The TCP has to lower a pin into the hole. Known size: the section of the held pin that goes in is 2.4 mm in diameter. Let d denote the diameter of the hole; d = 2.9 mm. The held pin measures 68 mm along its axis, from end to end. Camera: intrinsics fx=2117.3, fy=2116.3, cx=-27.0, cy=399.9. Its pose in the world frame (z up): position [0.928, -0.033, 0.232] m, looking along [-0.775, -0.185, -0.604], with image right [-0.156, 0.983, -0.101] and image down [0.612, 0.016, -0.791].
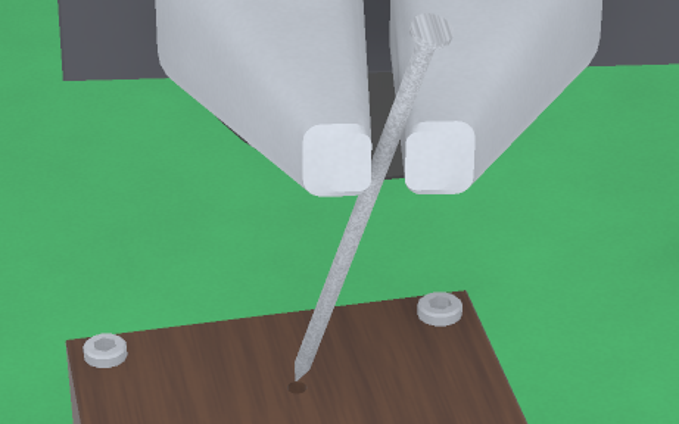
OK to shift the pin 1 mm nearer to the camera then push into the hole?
Not yet. That move goes the wrong way. Swing the pin's upper end 14 degrees to the left and 13 degrees further from the camera, pivoting on its tip. Move the pin 1 mm further from the camera. Then push it straight in.
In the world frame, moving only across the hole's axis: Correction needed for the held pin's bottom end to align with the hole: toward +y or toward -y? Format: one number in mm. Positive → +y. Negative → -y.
0
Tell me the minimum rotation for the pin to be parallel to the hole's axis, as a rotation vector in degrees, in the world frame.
[15, -12, 0]
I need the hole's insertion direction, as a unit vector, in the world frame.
[0.00, 0.00, -1.00]
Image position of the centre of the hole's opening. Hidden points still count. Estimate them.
[296, 387]
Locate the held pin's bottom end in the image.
[296, 380]
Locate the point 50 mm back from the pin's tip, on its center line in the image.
[391, 133]
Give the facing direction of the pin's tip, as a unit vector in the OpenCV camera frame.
[-0.12, 0.61, 0.78]
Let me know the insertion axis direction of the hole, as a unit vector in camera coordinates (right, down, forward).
[0.10, 0.79, 0.60]
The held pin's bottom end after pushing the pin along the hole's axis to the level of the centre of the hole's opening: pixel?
[296, 390]
